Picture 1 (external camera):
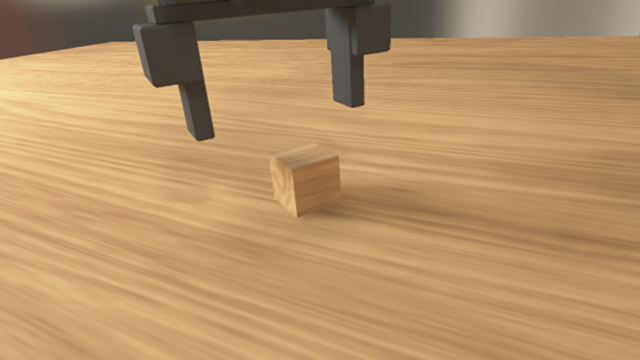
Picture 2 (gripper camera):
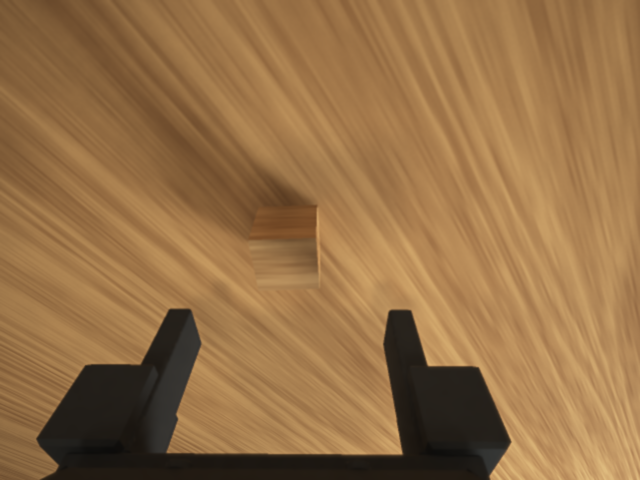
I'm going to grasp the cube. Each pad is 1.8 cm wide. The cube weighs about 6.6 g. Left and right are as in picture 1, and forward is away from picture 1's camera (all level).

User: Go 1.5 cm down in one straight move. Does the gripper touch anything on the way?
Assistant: No.
